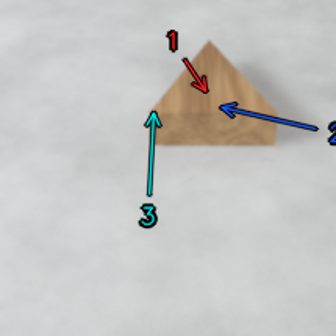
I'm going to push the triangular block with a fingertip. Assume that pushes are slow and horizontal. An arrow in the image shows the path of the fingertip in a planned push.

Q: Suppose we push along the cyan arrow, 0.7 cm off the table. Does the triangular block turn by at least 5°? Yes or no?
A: Yes
